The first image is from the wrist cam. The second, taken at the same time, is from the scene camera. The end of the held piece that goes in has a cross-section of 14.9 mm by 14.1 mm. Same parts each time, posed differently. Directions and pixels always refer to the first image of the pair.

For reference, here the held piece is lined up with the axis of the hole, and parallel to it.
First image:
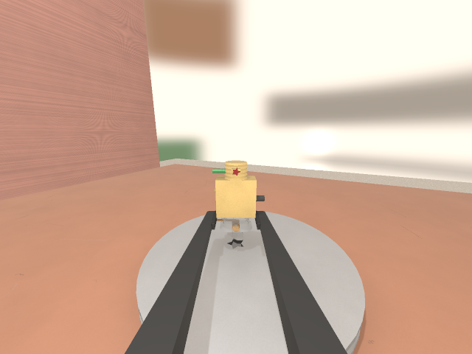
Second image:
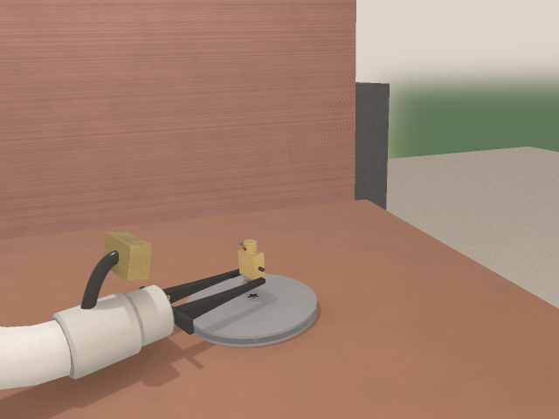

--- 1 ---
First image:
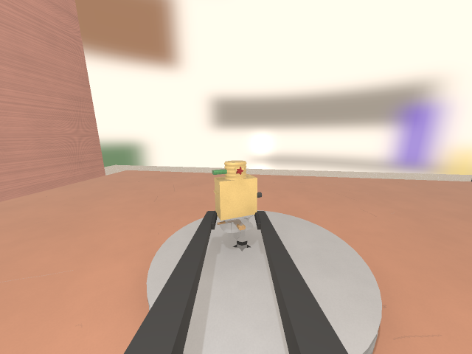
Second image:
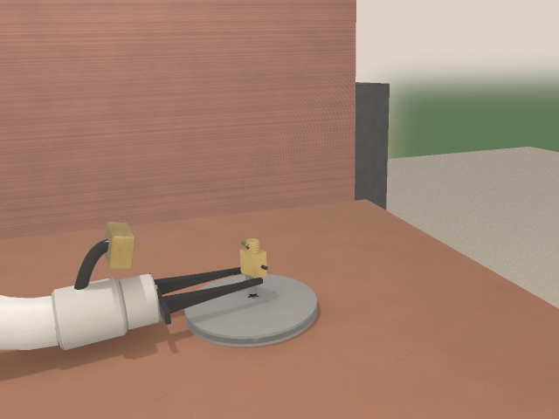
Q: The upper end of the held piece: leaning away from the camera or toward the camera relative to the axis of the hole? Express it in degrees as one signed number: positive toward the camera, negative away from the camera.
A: -1
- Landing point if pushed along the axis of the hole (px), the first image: (236, 242)
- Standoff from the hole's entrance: 7 mm

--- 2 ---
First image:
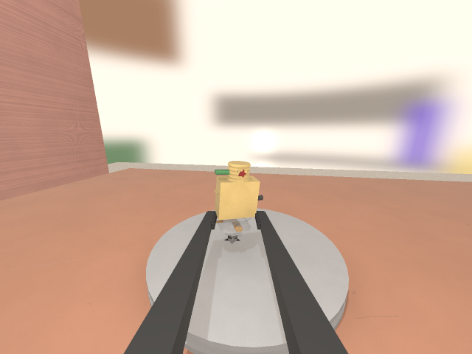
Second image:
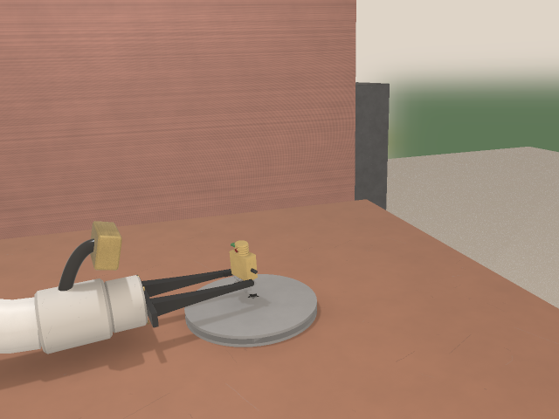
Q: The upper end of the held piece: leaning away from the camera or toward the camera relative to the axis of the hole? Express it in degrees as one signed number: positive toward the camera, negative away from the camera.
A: 3
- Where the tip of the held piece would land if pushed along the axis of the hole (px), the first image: (233, 245)
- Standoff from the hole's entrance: 11 mm

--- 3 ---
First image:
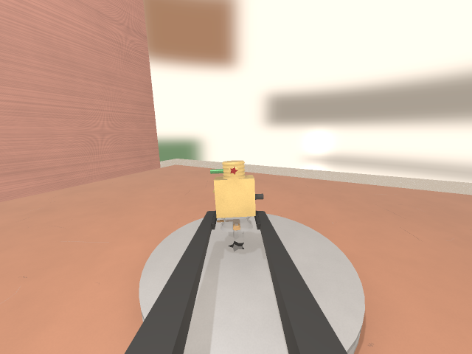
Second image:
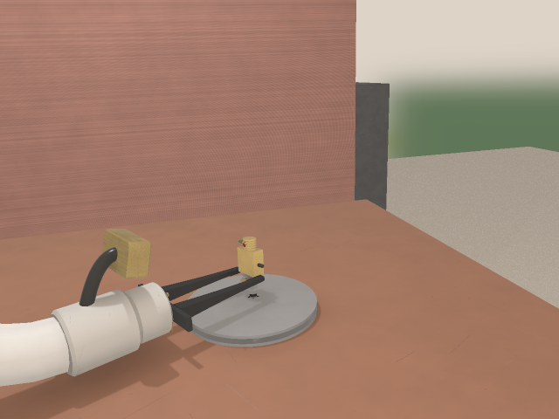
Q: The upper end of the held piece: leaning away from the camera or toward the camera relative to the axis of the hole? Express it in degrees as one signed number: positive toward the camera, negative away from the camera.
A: -3
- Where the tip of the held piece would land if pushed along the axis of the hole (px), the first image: (237, 247)
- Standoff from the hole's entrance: 12 mm

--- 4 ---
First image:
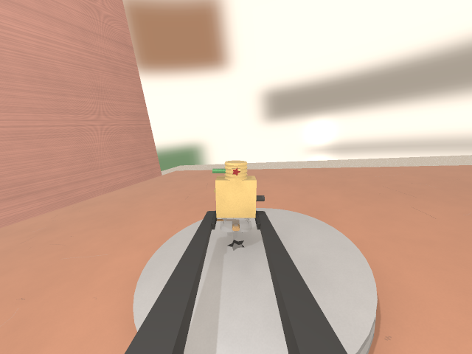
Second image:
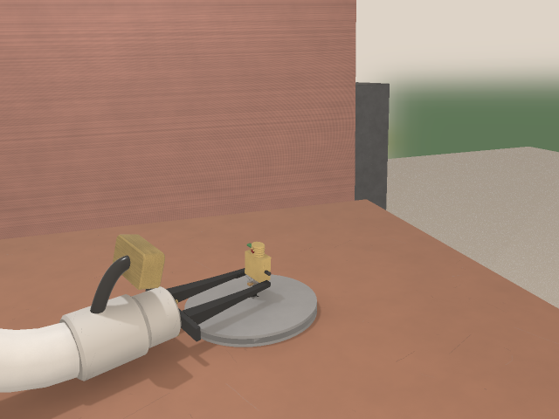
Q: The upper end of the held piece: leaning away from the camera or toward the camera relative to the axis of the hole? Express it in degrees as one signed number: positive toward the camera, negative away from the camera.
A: 1
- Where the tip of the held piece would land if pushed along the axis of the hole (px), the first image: (236, 240)
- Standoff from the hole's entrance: 5 mm
